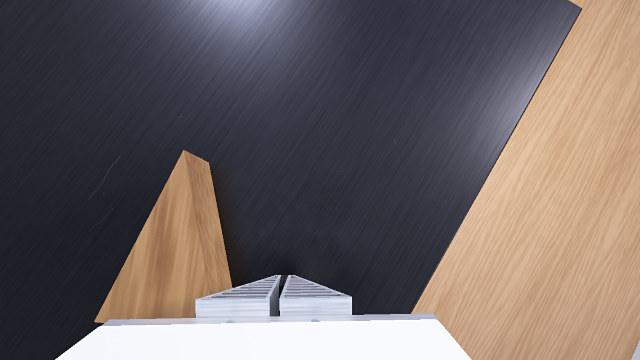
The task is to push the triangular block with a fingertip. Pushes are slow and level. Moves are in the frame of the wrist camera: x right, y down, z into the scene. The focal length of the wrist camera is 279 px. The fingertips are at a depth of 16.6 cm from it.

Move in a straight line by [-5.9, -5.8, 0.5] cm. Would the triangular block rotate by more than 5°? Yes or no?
Yes
